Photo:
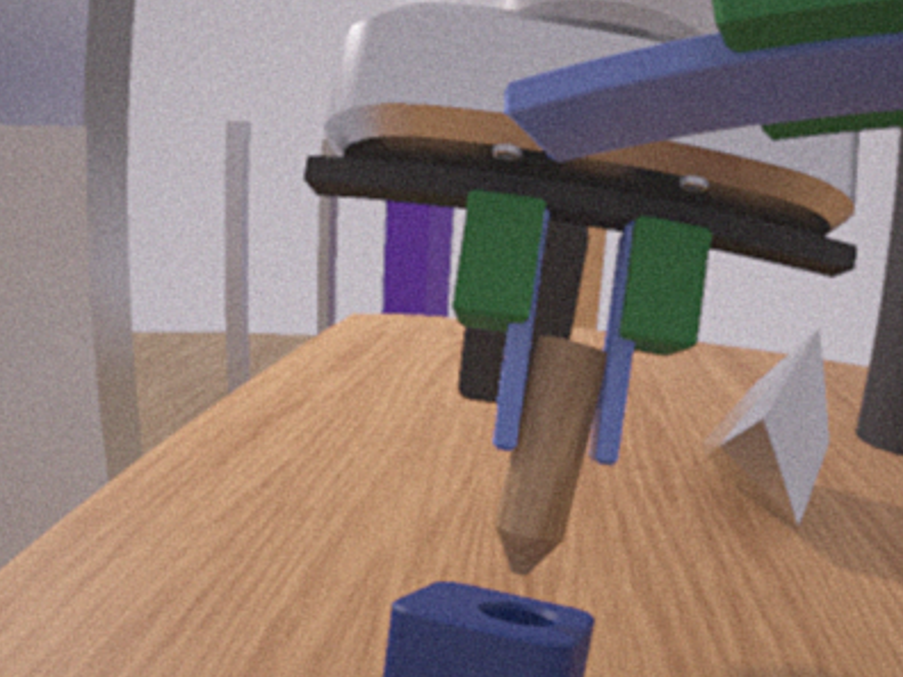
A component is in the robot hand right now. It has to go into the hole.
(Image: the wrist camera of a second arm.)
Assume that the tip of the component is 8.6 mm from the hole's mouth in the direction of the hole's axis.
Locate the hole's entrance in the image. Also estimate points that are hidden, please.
(519, 613)

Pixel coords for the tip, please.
(518, 573)

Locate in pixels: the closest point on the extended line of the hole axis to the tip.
(526, 573)

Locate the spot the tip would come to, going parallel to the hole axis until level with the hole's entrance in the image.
(512, 613)

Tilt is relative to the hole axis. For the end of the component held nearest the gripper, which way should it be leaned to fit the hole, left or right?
left

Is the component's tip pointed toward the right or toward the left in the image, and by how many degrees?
Toward the left, 4°

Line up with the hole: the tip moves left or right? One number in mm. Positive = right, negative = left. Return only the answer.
1.5

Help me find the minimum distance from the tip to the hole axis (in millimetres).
1.9 mm
